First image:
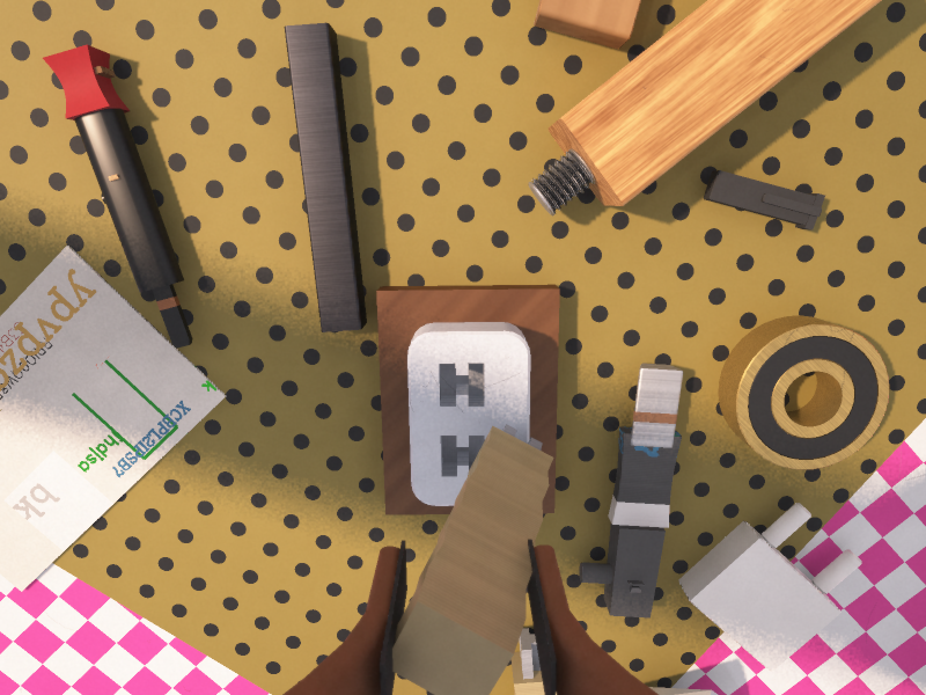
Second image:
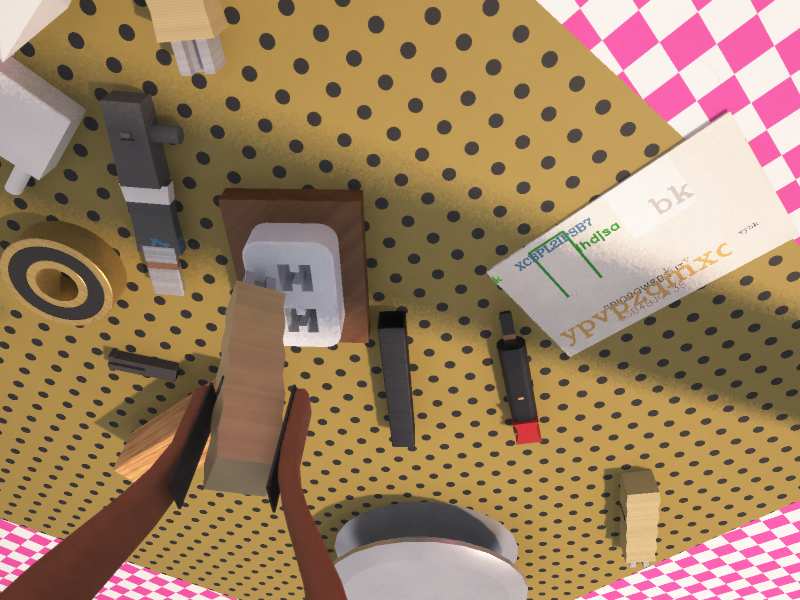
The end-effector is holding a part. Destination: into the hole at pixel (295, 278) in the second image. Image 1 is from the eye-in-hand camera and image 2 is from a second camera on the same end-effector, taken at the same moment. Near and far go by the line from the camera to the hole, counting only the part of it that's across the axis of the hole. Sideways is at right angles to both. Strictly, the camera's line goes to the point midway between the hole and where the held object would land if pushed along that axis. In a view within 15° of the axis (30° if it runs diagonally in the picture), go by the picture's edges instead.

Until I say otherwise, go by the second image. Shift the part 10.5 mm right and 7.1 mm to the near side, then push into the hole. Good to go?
No. Tilt the part's back end 10 degrees left and 5 degrees to the far side, pivoting on its tip. Twist it 26 degrees counterclockwise, as seen from its back end. Then make that move, and push it straight in.
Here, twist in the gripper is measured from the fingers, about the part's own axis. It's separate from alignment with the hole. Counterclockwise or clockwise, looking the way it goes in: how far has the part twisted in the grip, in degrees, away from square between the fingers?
clockwise, 26 degrees
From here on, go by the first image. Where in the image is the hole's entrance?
(462, 456)
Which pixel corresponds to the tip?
(515, 449)
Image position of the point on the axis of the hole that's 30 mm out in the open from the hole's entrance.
(462, 516)
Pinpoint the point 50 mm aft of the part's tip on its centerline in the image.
(477, 566)
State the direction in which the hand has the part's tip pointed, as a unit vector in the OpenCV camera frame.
[0.20, -0.23, 0.95]
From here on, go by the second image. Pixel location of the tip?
(256, 285)
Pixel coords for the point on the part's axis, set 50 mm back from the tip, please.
(248, 402)
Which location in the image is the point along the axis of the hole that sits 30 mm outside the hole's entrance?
(274, 342)
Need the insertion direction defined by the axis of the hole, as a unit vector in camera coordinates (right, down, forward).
[0.05, -0.62, 0.78]
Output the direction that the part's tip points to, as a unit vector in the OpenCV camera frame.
[-0.16, -0.60, 0.78]
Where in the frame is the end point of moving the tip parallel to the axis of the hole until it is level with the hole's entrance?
(257, 283)
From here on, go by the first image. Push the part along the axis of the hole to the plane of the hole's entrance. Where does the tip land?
(515, 447)
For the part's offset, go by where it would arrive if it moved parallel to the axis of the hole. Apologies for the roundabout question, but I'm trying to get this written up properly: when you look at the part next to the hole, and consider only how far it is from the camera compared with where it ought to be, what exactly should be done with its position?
Move it farther from the camera
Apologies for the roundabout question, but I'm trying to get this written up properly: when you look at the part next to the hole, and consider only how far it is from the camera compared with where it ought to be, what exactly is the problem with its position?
It's too close to the camera
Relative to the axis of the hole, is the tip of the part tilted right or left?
right
